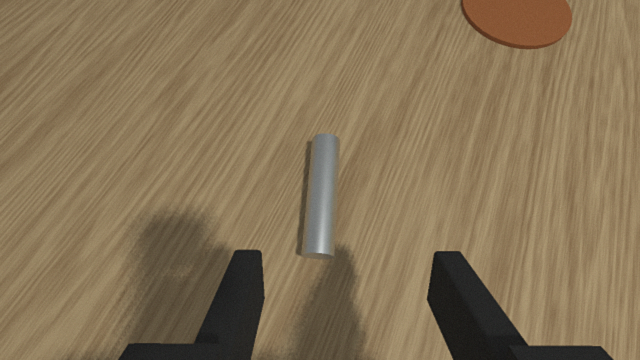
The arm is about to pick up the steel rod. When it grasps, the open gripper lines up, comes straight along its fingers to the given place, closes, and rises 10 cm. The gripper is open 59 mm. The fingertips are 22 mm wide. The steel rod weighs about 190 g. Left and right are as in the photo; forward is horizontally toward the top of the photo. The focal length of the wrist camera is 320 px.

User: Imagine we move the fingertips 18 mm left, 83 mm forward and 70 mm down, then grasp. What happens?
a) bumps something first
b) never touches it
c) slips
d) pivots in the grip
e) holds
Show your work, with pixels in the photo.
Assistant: Open fingertips: [262, 160] and [351, 160]
Their height above the table: 14 mm
Way in: clear.
The fingers overlap it by 19 mm from their tips.
Width at the pads: 19 mm
Once gripped, the pads press on it about 5° from head-on.
Weight: about 190 g
Center of mass: [322, 194]
The pads can hold that.
Answer: e
